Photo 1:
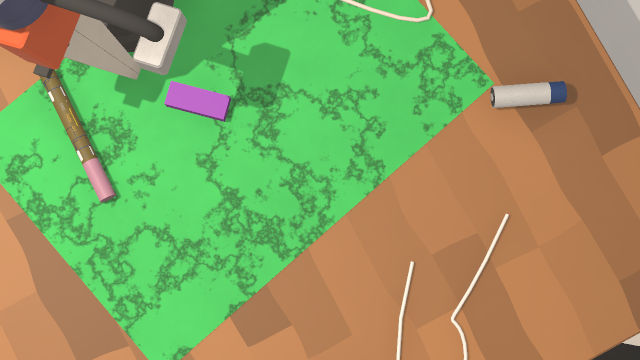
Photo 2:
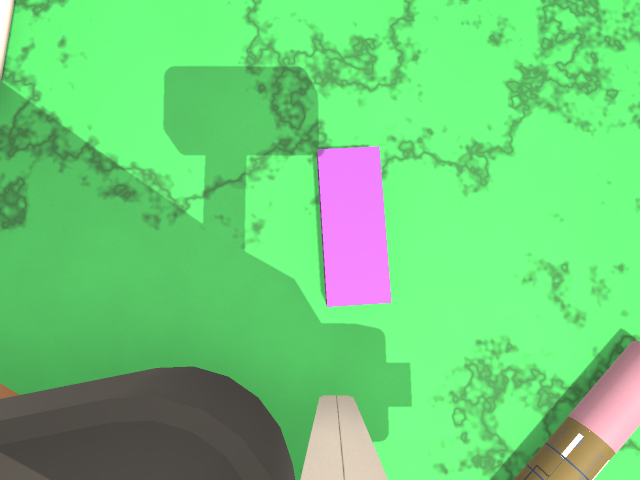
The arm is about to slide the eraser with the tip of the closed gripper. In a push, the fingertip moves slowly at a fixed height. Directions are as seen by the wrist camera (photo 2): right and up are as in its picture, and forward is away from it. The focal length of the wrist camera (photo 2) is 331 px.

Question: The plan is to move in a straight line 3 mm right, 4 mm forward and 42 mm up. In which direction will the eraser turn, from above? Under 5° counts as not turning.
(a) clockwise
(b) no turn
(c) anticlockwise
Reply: b
